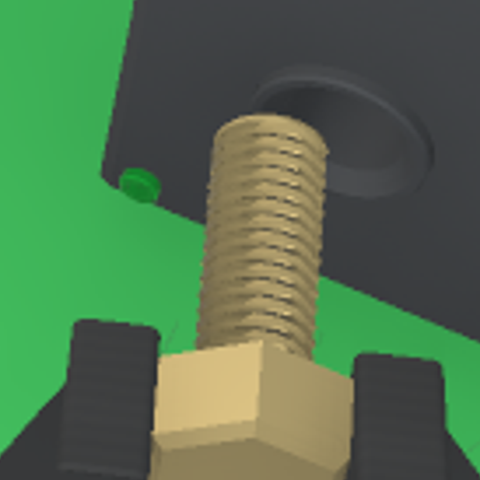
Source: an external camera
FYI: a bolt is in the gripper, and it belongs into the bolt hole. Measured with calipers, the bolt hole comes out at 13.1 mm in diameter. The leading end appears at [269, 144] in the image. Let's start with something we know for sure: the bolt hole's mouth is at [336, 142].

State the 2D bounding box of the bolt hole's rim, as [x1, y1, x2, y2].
[277, 100, 396, 184]

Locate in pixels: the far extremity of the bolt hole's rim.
[320, 174]

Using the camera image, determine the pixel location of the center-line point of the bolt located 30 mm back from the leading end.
[250, 395]

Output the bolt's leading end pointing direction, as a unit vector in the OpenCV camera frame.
[0.15, -0.82, 0.55]

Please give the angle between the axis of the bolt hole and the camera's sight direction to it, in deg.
55 degrees

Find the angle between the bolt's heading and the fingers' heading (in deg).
24 degrees

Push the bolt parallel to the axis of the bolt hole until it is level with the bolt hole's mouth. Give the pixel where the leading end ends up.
[281, 120]

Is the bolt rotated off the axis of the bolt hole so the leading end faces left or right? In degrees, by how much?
left, 18 degrees

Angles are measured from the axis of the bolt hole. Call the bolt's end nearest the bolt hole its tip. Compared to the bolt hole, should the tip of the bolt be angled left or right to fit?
Right.

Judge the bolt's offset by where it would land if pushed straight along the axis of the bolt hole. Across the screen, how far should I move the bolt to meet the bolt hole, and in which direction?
6 mm to the right
